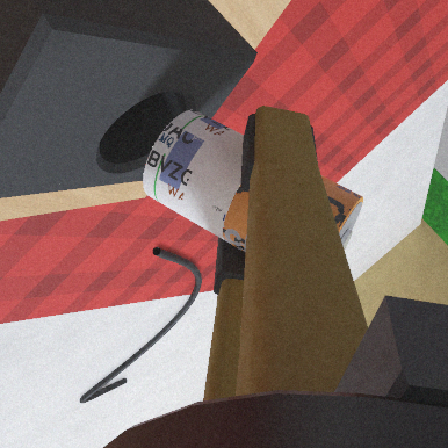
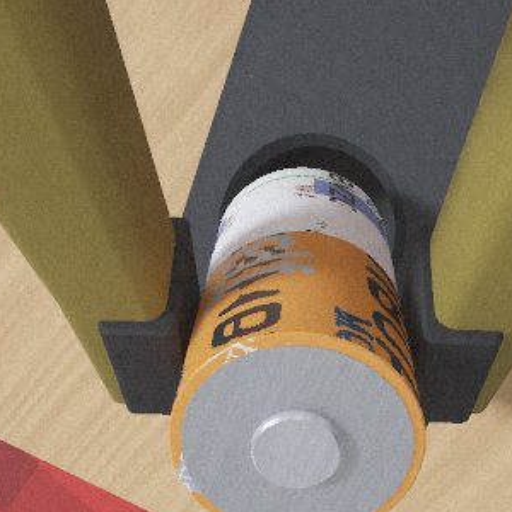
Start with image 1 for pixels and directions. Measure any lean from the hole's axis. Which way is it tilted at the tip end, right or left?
left
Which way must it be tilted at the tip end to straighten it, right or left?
right
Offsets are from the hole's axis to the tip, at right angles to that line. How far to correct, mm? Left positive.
2.0 mm
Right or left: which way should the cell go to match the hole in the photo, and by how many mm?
Left, 2.0 mm
